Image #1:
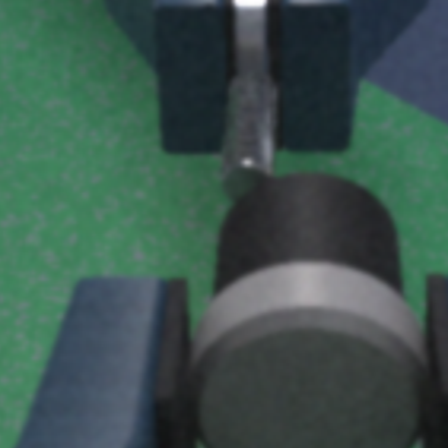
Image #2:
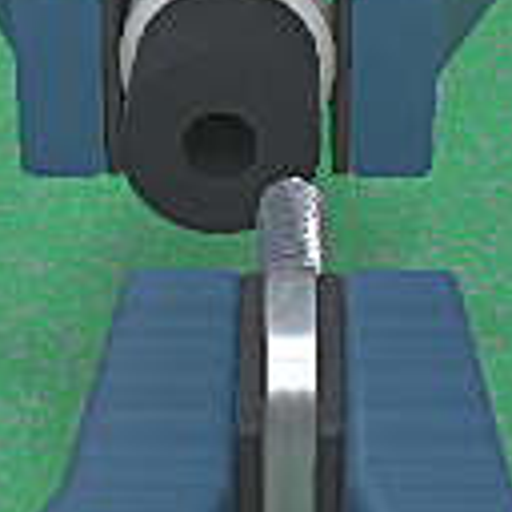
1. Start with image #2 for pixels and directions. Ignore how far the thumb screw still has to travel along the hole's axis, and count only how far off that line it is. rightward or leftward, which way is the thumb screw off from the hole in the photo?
rightward
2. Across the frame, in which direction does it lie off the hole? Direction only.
right
